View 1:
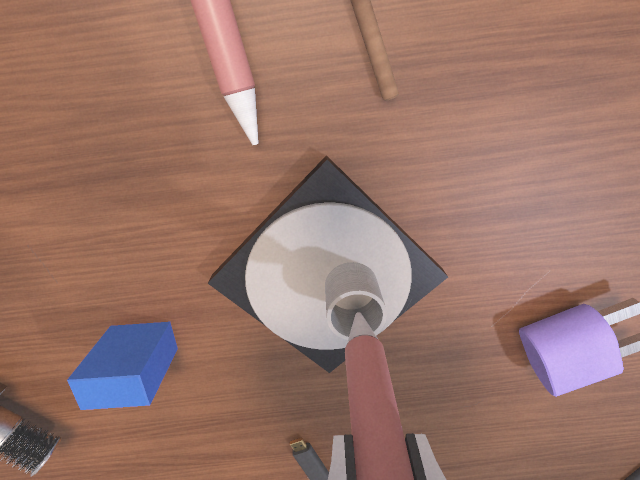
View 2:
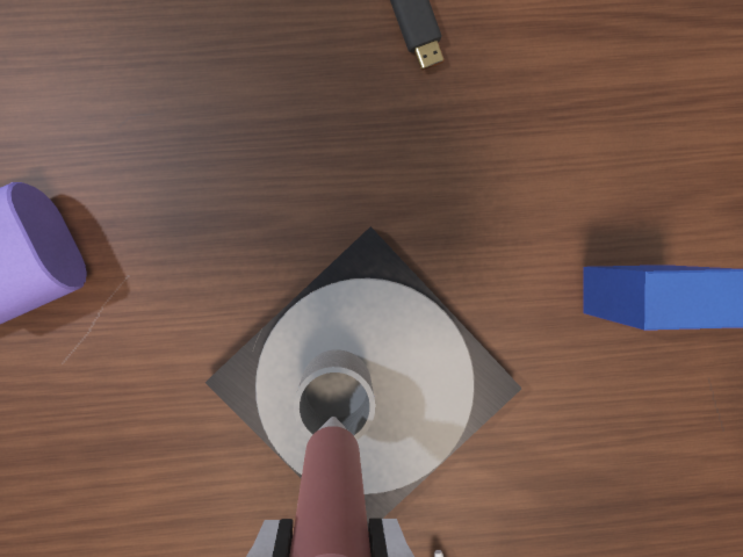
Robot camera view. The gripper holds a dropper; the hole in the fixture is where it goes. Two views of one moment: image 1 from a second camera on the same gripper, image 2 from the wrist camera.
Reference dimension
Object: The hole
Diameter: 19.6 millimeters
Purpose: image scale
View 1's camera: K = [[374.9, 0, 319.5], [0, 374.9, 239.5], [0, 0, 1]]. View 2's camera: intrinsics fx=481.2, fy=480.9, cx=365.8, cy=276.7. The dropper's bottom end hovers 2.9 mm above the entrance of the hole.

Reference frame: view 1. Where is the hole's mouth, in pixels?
[356, 316]

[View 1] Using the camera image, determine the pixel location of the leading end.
[358, 314]

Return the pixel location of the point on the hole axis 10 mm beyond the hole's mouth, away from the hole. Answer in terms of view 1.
[359, 333]

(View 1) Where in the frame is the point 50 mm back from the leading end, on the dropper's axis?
[377, 434]

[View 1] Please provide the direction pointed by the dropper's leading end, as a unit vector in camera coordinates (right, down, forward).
[0.00, -0.40, 0.92]

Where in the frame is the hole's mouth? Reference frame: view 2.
[334, 407]

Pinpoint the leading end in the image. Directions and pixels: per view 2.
[333, 420]

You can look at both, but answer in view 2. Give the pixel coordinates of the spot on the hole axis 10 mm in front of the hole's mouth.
[333, 419]

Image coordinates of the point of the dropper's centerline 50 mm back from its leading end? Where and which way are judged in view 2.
[330, 529]

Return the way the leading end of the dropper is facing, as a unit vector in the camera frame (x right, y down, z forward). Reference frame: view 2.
[-0.06, -0.07, 1.00]

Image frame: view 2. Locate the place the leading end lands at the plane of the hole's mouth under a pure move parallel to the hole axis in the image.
[333, 417]

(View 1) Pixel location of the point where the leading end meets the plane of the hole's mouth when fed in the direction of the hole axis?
[357, 310]

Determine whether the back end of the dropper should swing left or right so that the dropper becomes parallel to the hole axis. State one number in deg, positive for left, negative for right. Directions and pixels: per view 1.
-1

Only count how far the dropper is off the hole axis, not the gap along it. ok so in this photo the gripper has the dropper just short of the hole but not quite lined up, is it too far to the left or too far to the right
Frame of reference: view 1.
too far to the right

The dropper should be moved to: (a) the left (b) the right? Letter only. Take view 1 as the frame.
a

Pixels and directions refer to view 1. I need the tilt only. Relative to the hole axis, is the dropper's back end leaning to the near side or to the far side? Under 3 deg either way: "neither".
neither

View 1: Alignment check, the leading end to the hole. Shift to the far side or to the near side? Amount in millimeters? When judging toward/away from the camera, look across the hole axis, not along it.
far side, 2.7 mm

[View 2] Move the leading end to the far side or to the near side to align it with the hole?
near side
